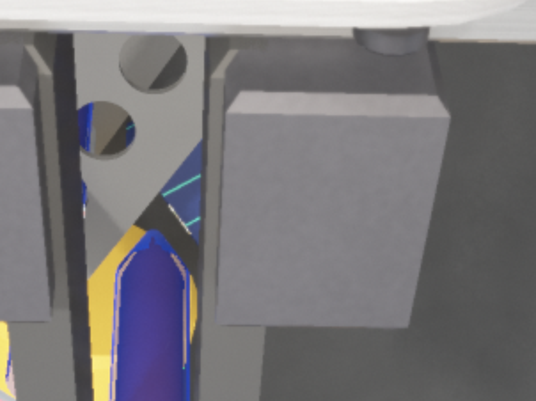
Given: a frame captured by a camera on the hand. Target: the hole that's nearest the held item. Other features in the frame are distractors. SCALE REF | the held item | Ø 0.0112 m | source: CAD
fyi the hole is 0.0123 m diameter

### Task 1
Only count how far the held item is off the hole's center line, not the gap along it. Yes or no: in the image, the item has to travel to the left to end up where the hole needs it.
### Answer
Yes
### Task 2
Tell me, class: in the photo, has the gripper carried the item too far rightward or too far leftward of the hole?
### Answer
It has carried it too far rightward.
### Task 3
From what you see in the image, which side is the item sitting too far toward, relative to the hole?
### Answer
The right
